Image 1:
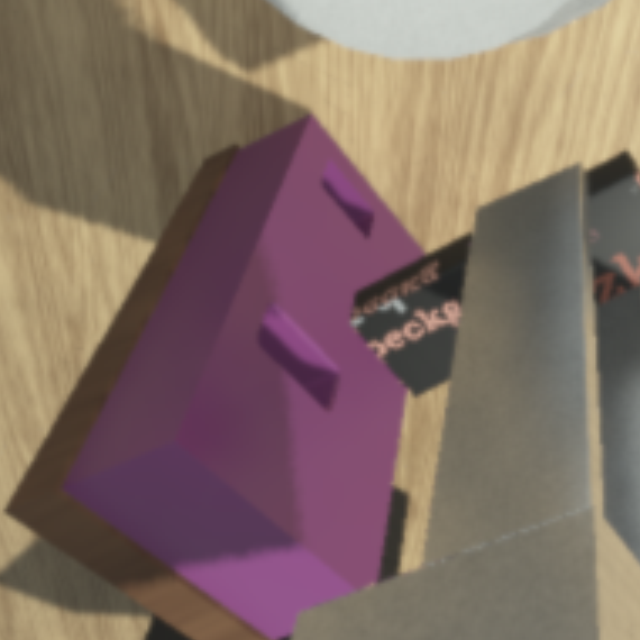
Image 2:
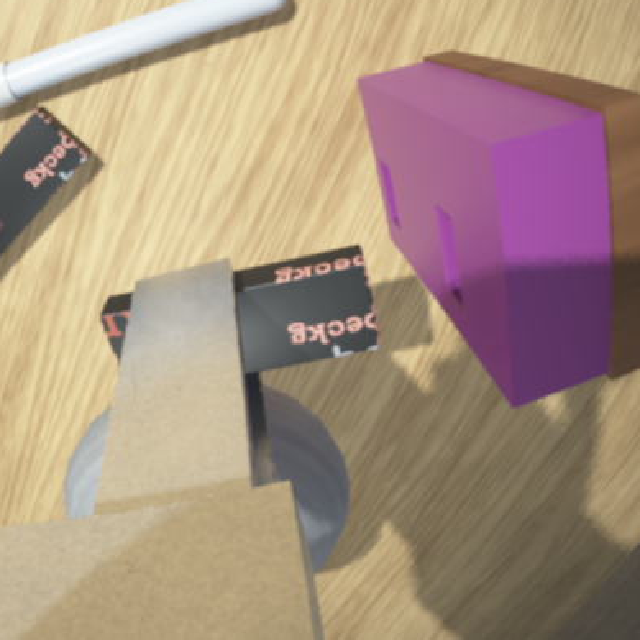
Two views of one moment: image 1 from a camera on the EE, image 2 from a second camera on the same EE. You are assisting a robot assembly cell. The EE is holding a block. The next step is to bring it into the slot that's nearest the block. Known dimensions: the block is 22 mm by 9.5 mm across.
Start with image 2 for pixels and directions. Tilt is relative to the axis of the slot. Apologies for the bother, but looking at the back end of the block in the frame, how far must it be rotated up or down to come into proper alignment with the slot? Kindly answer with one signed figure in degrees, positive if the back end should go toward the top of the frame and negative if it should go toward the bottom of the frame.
-3°

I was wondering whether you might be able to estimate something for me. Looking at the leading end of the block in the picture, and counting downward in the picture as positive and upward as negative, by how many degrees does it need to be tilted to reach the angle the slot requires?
-3°

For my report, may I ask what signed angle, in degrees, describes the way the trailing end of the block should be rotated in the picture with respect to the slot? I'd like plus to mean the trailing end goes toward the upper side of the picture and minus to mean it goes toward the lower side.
-3°

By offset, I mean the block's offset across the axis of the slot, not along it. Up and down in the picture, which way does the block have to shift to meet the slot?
Up

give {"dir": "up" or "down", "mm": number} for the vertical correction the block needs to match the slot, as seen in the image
{"dir": "up", "mm": 3}

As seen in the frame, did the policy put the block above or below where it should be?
Below

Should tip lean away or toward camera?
away

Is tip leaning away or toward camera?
toward

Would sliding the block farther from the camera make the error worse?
No

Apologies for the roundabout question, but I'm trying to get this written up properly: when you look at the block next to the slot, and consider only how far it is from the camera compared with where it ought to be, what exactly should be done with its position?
Move it farther from the camera
